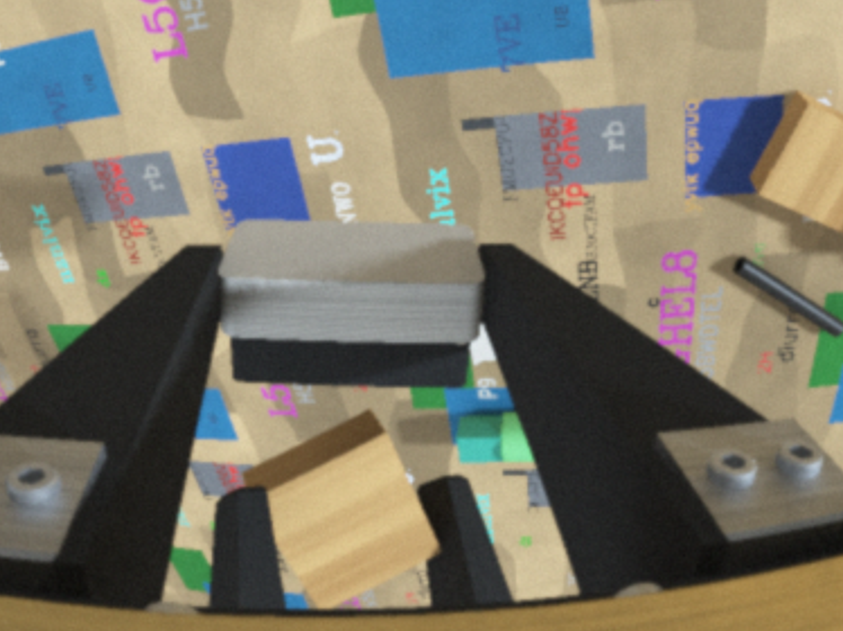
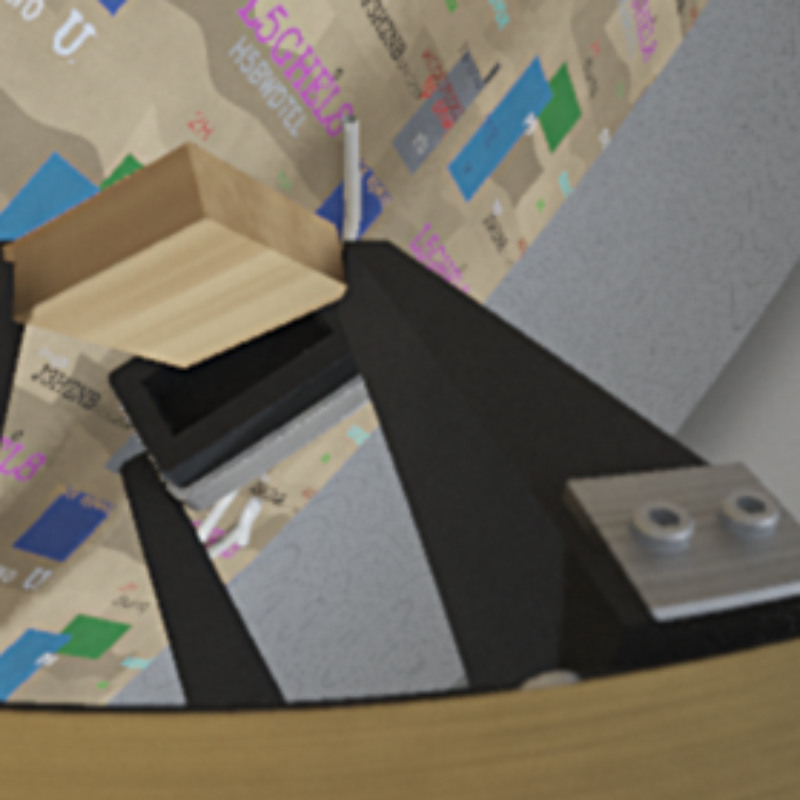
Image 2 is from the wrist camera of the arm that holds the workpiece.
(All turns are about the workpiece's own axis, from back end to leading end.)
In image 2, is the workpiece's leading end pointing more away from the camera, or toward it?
away
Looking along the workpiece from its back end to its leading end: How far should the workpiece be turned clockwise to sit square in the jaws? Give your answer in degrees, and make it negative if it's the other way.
14
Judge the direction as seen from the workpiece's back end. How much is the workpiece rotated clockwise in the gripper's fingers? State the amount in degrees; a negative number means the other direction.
-14
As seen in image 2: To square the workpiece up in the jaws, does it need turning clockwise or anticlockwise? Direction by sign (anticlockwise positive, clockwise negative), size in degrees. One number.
-14
